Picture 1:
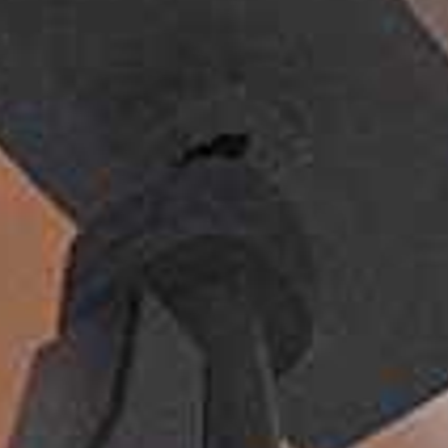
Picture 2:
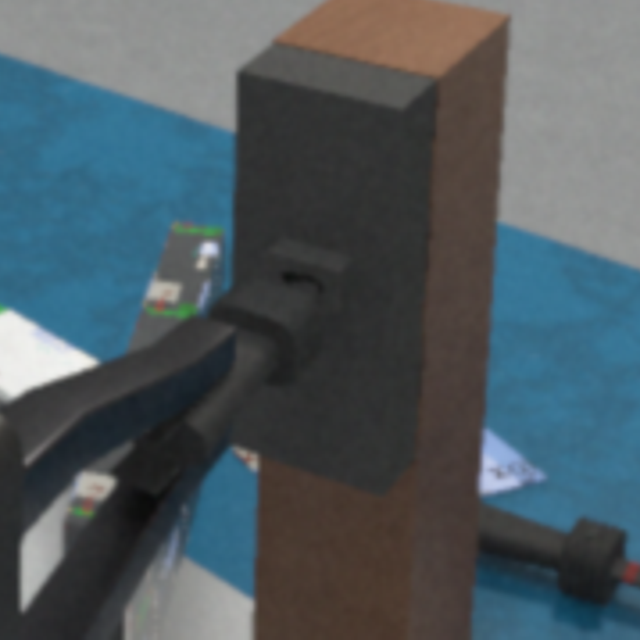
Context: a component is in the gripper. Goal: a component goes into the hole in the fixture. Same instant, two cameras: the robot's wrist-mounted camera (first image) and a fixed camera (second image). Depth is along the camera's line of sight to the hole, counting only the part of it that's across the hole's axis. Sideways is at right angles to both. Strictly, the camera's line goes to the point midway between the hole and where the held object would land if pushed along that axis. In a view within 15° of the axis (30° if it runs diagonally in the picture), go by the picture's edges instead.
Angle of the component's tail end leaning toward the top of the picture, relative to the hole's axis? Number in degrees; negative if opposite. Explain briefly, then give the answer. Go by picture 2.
Tip at (309, 285)
30 mm back along its center line: (256, 340)
If it were straight, that would be at (256, 335)
The difference has a component of 3.6 px toward the bottom of the picture
At about 4.39 px/mm, that's 3.6 / 4.39 = 0.8 mm
Its tail end leans asin(0.8 / 30) = 2° that way, so its tip points toward the top of the picture
Answer: -2
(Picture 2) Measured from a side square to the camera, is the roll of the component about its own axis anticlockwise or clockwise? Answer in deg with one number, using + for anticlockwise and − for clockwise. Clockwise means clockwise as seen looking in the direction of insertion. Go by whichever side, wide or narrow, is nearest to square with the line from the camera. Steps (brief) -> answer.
Across its tip, its midline runs from (299, 282) to (318, 288)
Square to the camera, that would run from (301, 278) to (316, 292)
So it's rolled about 32° anticlockwise
Answer: 32
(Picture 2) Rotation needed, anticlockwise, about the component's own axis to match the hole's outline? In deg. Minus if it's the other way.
3
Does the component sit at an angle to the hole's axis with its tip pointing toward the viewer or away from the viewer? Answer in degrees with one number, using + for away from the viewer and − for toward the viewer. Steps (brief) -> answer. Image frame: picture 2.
If it were straight, the component would be seen about 35° from end-on
It's seen about 37° from end-on
Its tail end leans 37 - 35 = 2° away from the viewer, so its tip points toward the viewer
Answer: -2
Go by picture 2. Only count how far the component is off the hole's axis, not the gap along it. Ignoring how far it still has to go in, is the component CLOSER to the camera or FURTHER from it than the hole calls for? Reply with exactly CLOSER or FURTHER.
CLOSER
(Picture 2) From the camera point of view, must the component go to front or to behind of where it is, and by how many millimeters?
To behind, 1.2 mm
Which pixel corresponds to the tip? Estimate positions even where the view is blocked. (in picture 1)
(193, 174)
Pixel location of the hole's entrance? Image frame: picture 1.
(207, 163)
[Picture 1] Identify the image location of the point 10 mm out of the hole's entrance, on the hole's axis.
(210, 210)
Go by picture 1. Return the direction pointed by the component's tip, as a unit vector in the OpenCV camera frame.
[0.02, -0.53, 0.85]
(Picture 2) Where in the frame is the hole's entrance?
(301, 283)
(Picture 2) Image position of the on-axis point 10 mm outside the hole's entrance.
(284, 299)
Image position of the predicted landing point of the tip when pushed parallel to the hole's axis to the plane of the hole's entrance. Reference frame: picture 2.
(309, 285)
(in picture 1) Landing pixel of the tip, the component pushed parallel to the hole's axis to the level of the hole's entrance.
(193, 173)
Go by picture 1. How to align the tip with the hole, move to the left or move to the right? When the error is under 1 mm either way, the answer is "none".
Right
